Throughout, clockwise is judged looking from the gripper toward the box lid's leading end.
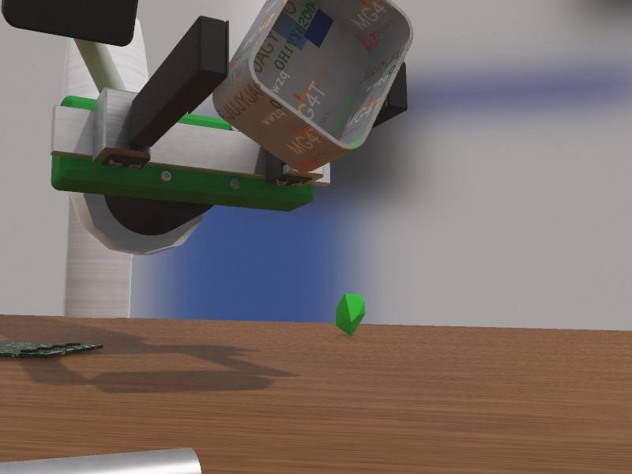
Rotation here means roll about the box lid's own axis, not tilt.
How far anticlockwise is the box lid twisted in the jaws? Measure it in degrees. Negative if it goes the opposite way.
28
